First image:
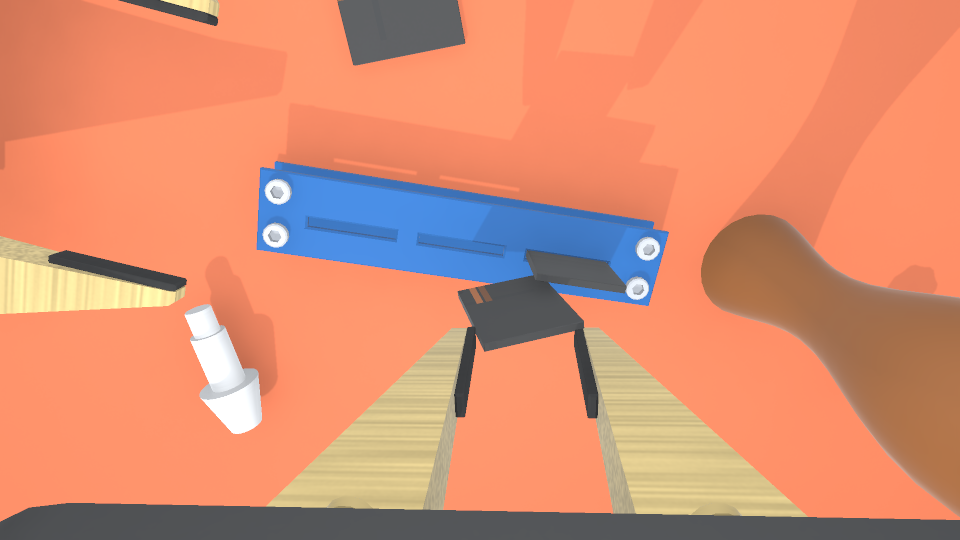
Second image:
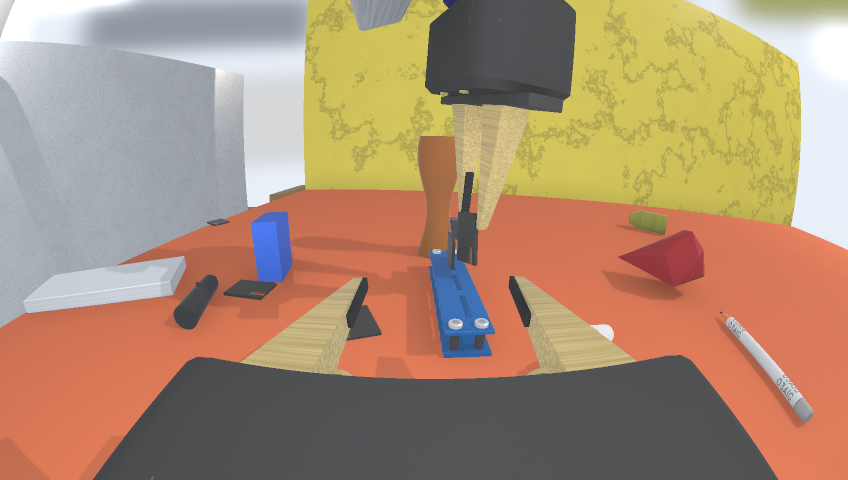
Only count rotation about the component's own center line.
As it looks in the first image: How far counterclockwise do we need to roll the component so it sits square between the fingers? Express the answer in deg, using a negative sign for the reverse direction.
-5
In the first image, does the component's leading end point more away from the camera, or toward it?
Away
